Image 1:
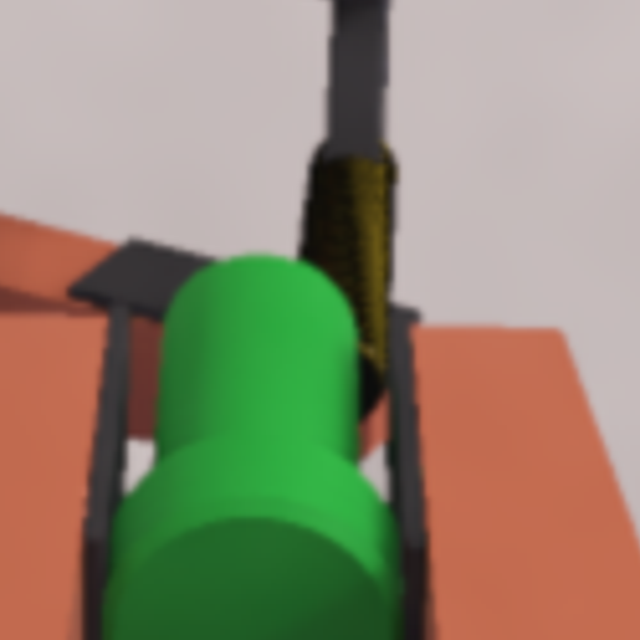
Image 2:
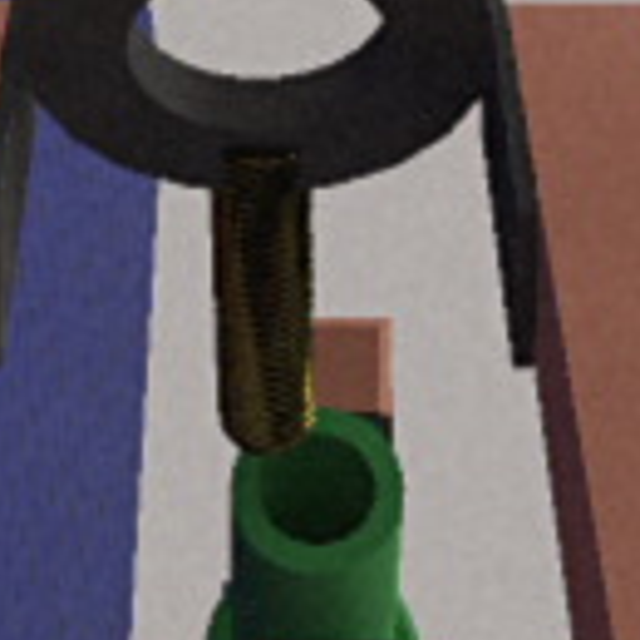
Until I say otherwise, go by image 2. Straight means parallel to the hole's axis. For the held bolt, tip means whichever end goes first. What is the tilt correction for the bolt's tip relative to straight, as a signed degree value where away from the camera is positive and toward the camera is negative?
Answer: +3.2°
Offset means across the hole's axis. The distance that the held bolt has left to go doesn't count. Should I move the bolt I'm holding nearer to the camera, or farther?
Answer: I should move it nearer.
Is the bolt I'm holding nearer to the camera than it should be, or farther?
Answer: It's farther than it should be.
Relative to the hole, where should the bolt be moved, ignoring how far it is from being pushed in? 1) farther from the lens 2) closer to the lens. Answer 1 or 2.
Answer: 2
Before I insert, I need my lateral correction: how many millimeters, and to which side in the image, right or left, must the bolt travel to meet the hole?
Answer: 2.7 mm, right
